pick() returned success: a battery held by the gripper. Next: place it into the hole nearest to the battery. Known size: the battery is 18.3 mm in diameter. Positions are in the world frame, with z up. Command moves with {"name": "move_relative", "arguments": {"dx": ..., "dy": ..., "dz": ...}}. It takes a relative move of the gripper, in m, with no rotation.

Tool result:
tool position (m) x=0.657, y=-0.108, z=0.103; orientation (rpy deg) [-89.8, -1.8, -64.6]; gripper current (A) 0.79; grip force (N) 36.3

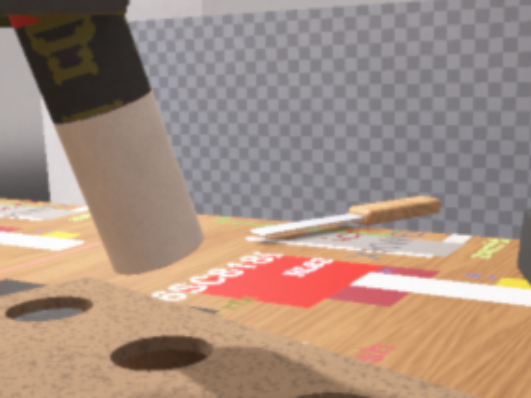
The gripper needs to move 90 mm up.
{"name": "move_relative", "arguments": {"dx": 0.000, "dy": 0.000, "dz": 0.090}}

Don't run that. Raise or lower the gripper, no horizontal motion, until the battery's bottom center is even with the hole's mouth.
{"name": "move_relative", "arguments": {"dx": 0.000, "dy": 0.000, "dz": -0.019}}
